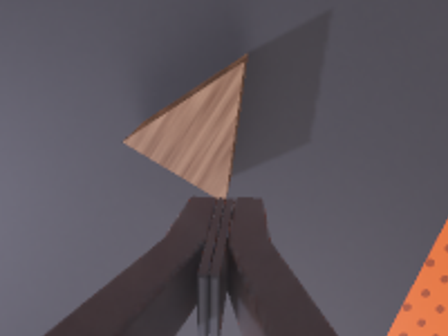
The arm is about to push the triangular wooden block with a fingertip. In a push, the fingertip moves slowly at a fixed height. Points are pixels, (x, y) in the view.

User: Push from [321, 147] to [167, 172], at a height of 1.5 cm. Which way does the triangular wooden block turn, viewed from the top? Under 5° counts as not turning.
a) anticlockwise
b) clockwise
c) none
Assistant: b
